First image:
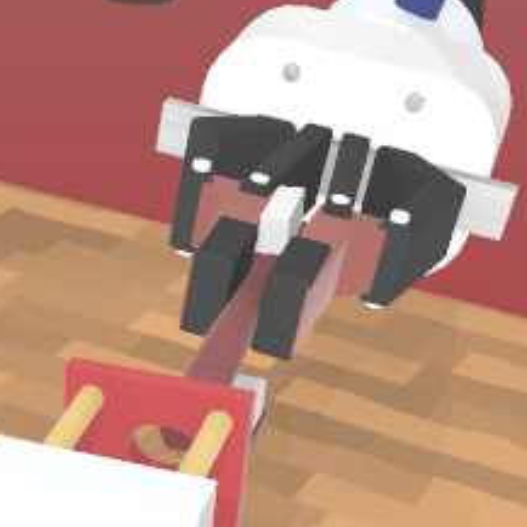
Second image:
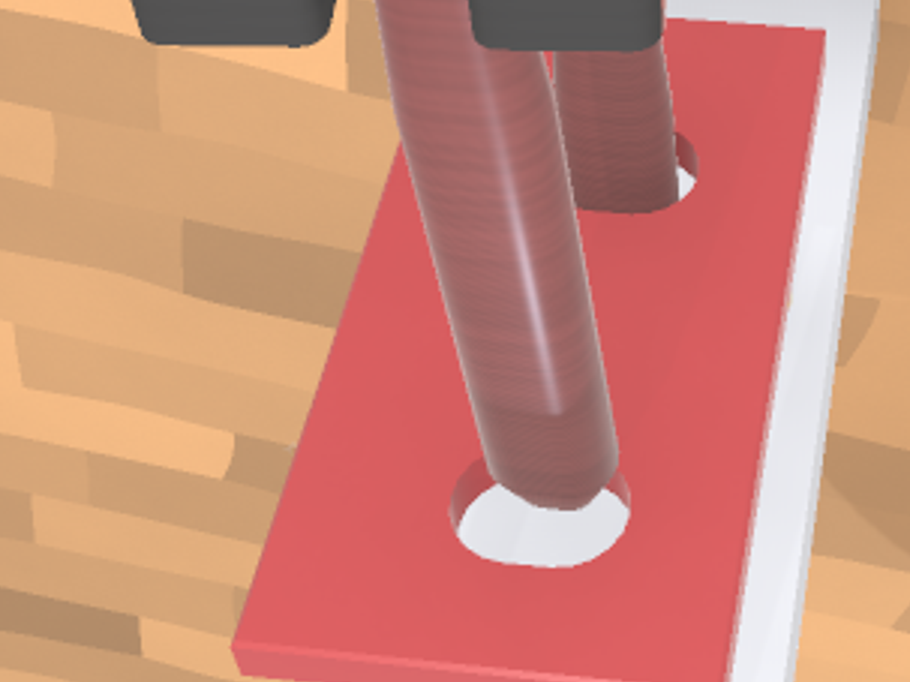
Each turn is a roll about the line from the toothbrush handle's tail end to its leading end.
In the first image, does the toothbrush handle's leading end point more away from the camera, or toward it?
Toward

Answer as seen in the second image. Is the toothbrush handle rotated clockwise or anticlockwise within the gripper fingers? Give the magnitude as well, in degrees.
Clockwise, 9°
